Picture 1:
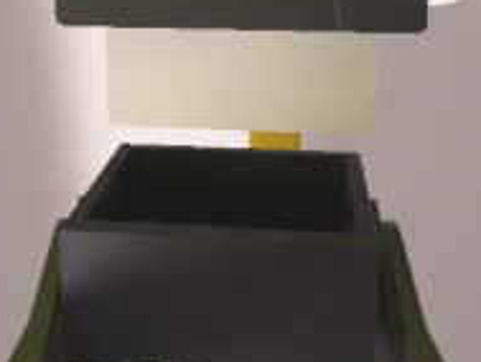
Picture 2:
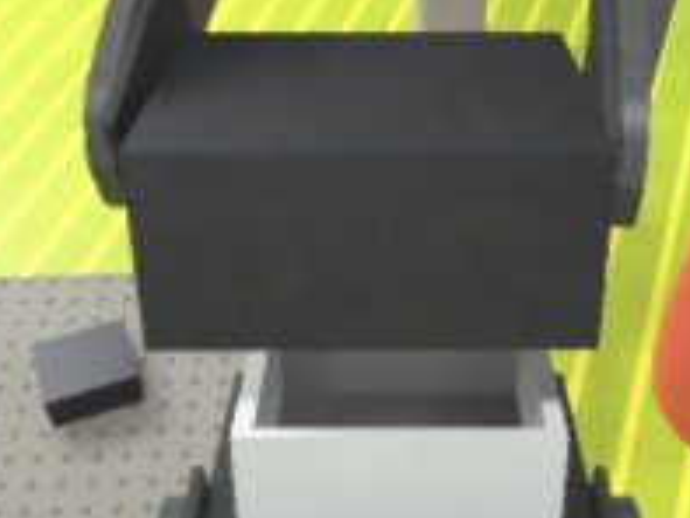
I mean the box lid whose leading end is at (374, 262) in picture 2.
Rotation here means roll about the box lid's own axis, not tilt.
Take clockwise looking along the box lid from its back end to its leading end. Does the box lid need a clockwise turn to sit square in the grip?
Yes
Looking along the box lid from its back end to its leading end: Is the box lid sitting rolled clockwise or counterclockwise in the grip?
Counterclockwise
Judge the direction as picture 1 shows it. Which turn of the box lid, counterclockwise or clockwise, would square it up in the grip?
Counterclockwise
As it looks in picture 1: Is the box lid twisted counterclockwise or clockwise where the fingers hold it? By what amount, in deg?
6° clockwise
